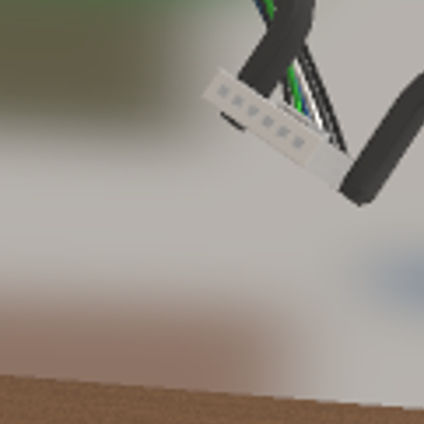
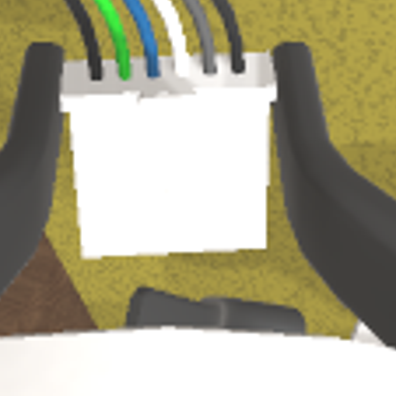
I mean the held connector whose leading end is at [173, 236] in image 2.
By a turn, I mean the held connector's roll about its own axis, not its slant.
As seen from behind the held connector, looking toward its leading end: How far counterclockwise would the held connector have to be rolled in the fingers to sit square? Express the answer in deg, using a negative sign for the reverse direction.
-2
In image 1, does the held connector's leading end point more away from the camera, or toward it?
Toward
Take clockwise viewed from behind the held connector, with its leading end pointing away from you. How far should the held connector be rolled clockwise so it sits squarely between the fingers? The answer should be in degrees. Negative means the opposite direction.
+2
